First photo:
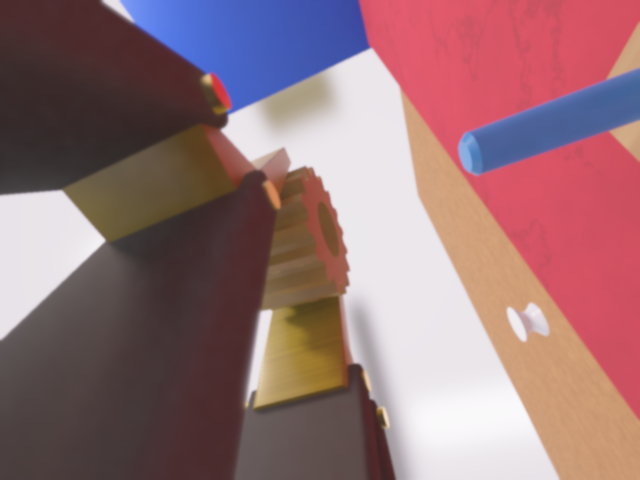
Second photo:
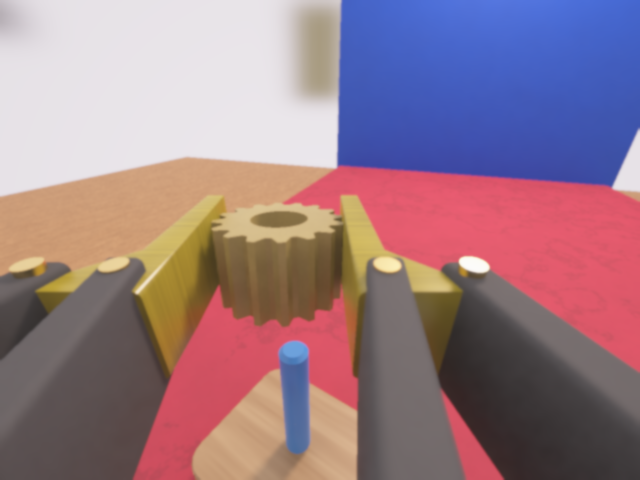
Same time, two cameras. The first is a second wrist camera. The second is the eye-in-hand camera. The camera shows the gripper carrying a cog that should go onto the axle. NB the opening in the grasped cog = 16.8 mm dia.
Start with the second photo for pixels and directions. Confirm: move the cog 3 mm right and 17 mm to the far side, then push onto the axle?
No. Tilt the cog's rear end 4 degrees to the near side, pivoting on its leading end. Then make that move, and slide it straight on.
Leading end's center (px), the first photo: [329, 229]
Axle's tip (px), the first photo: [465, 156]
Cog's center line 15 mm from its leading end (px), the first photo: [282, 243]
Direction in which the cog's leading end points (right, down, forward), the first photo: [0.92, -0.27, -0.28]
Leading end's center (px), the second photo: [282, 289]
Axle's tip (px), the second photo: [293, 349]
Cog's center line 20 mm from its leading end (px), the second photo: [279, 231]
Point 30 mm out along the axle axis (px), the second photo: [290, 293]
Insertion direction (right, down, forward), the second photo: [0.00, 0.90, 0.43]
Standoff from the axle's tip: 44 mm
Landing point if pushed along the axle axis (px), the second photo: [288, 383]
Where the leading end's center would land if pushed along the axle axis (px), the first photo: [492, 173]
